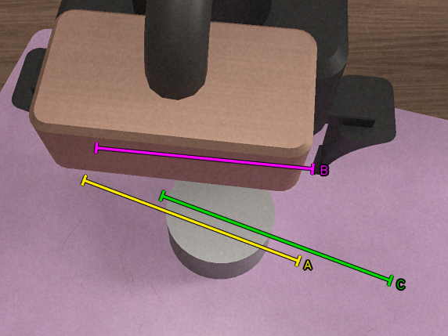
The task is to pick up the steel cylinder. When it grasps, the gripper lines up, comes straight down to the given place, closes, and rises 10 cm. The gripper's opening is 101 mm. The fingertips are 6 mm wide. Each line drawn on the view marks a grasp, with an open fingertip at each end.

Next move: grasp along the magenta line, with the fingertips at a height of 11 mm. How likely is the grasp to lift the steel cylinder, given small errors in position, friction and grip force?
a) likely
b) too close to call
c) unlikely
c
